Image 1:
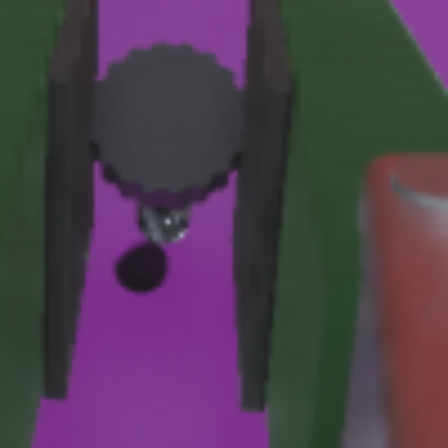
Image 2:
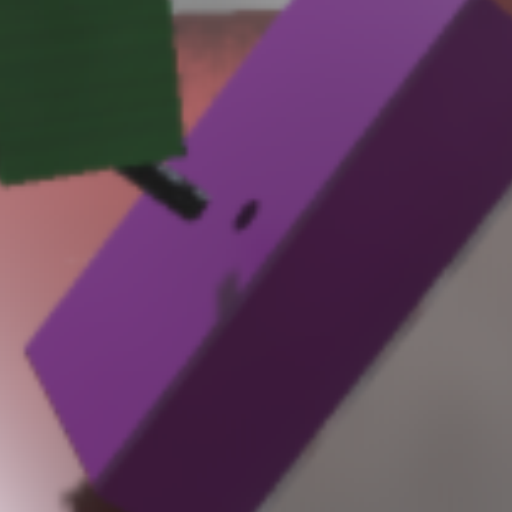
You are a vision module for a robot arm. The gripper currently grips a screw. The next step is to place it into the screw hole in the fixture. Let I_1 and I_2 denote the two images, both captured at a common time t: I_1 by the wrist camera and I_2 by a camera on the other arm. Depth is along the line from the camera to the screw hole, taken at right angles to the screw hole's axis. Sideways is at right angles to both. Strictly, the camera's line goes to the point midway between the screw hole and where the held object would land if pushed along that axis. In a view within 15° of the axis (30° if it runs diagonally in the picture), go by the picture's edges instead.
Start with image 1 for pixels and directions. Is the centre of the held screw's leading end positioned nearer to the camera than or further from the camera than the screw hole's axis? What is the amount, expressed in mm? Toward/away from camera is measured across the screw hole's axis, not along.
Further, 3.0 mm
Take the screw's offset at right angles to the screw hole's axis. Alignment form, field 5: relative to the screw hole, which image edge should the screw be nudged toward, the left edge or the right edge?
Left edge
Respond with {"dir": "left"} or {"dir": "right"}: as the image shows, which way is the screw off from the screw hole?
{"dir": "right"}
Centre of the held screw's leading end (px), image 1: (163, 218)
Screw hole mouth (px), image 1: (141, 265)
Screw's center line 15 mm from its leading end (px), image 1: (165, 163)
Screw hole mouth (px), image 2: (246, 215)
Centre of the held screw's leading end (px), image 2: (198, 208)
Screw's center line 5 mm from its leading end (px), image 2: (169, 188)
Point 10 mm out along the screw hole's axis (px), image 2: (189, 175)
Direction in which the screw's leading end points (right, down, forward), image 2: [0.70, 0.50, 0.51]
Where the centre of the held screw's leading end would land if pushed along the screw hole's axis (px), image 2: (228, 230)
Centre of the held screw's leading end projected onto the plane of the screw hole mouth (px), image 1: (162, 235)
